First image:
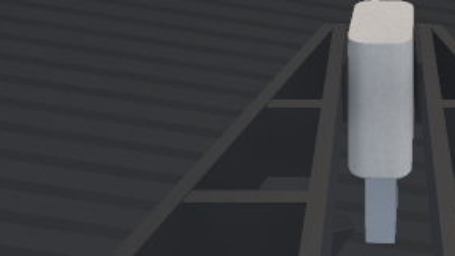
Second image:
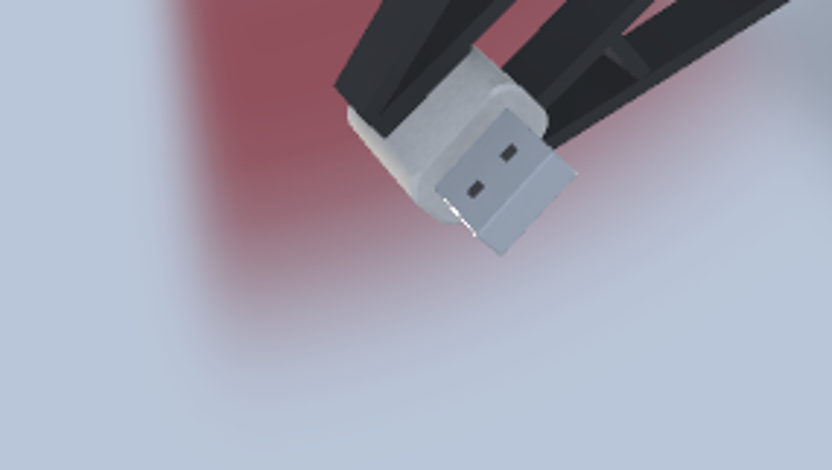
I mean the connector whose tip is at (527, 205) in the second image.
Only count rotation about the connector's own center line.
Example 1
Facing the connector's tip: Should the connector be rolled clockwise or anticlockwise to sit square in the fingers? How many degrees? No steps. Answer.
clockwise, 3°
